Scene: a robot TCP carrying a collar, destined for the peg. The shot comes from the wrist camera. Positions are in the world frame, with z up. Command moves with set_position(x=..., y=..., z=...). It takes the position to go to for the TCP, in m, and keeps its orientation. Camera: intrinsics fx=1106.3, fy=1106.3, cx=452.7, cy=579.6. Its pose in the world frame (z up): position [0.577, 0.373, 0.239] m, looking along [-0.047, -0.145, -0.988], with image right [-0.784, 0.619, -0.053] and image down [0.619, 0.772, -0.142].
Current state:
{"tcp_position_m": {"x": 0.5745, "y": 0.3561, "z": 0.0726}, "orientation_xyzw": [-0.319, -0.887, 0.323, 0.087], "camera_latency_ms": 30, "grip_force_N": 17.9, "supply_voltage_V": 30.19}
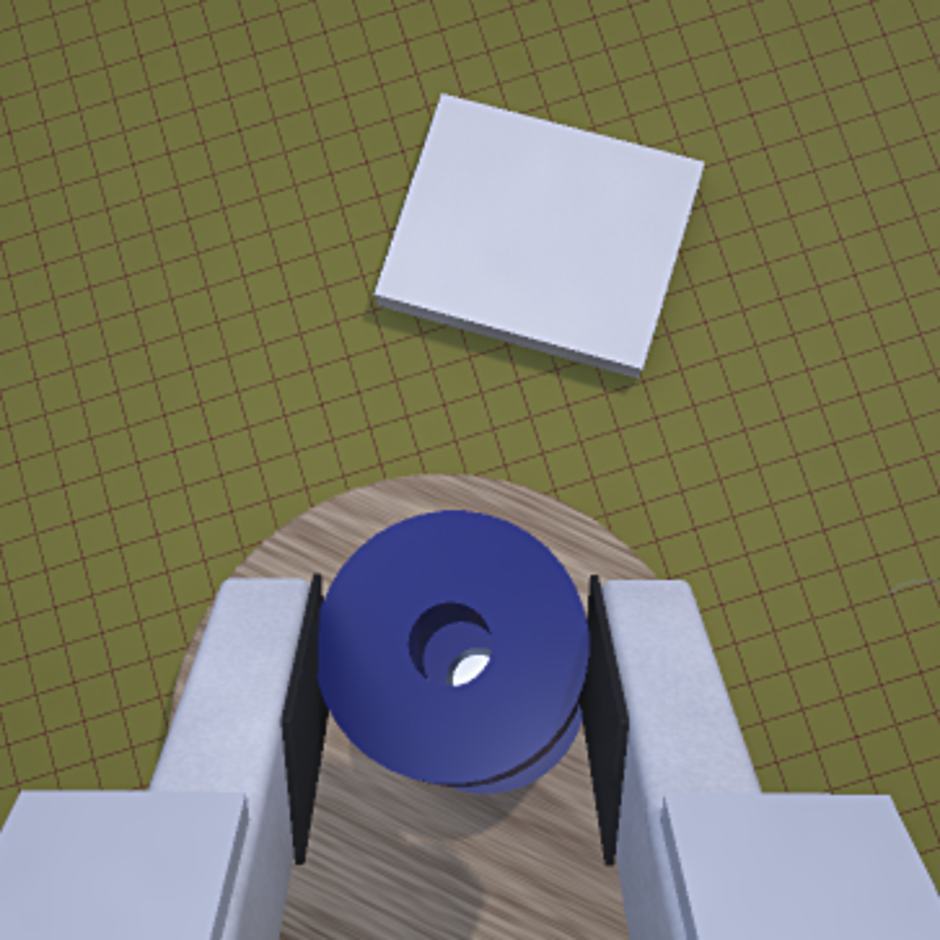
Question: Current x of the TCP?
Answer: 0.5745 m
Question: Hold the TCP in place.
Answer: set_position(x=0.5745, y=0.3561, z=0.0726)
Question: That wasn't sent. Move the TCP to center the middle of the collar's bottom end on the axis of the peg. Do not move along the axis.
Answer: set_position(x=0.5744, y=0.3601, z=0.0726)
